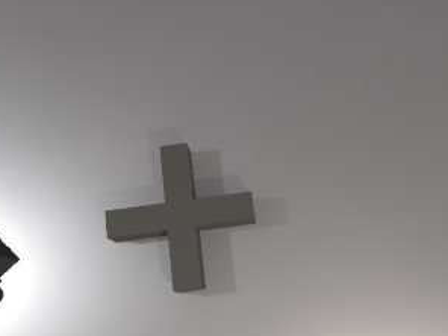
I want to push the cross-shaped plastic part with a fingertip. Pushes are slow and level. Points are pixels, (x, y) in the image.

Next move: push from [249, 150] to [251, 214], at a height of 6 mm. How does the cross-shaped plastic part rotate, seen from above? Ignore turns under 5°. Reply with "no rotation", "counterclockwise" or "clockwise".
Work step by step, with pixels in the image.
In the image, it goes mostly down.
The center of mass is at [182, 217].
The push's line passes right of the center of mass.
Pushing down, right of the center of mass, turns it clockwise.
Answer: clockwise
